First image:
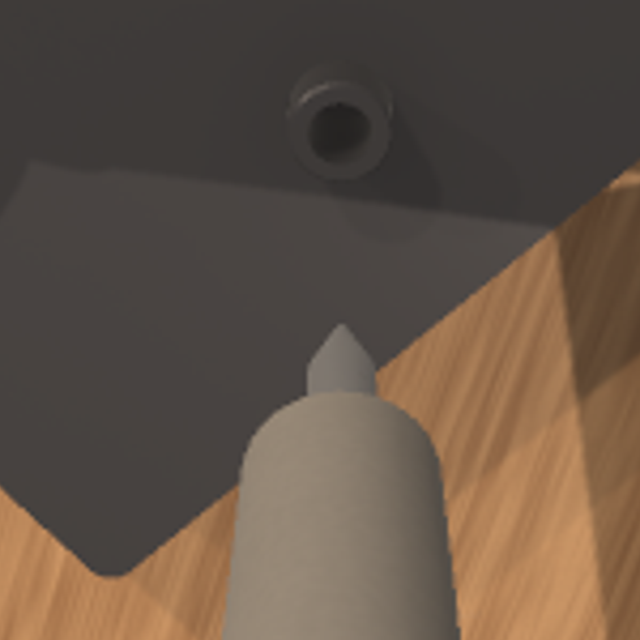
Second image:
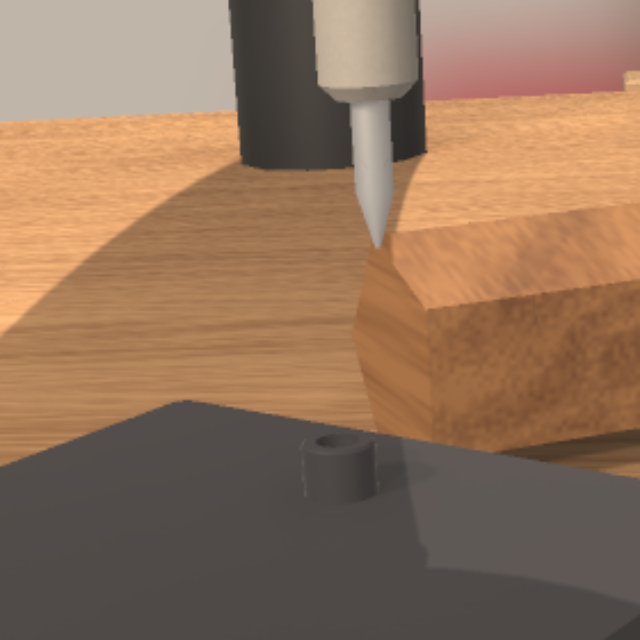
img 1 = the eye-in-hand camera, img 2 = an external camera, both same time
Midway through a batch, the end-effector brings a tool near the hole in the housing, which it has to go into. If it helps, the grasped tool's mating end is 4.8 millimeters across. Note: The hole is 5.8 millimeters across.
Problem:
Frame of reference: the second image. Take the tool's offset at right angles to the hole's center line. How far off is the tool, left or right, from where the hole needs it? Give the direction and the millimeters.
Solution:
6.6 mm right
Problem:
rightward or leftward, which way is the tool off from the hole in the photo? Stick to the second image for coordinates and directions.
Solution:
rightward
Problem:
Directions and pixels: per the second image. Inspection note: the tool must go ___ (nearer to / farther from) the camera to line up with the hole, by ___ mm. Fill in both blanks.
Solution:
Nearer to, 1.2 mm
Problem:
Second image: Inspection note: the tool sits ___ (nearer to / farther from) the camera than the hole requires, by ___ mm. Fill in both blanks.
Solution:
Farther from, 1.2 mm
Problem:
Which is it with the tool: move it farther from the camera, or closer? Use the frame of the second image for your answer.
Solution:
Move it closer to the camera, 1.2 mm.
